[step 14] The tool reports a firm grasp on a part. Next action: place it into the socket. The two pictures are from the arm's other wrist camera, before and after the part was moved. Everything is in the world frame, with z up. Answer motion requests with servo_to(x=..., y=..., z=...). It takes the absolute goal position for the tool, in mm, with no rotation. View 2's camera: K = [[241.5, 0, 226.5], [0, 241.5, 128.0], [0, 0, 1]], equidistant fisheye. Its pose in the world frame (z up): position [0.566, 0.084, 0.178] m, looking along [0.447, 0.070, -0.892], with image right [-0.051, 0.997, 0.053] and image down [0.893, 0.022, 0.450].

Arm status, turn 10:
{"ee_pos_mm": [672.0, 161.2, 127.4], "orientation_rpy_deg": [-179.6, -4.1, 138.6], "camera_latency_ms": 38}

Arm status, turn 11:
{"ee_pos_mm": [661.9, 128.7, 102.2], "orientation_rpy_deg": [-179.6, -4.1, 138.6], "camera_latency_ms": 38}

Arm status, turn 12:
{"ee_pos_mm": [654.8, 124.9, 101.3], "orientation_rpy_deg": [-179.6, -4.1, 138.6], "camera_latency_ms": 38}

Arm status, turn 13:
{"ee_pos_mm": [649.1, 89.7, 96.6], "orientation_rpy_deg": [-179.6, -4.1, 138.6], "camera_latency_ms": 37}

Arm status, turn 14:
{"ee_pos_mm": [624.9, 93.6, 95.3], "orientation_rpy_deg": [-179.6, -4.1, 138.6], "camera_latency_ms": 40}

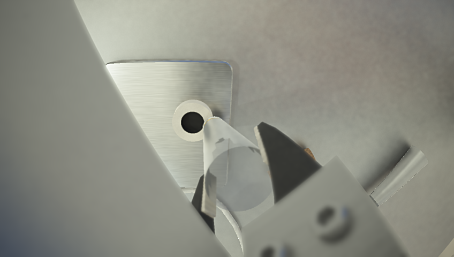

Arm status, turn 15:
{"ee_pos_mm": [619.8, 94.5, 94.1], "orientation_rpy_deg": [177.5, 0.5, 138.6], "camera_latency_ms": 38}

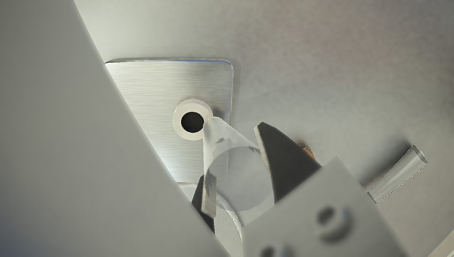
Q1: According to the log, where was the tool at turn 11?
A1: [661.9, 128.7, 102.2]
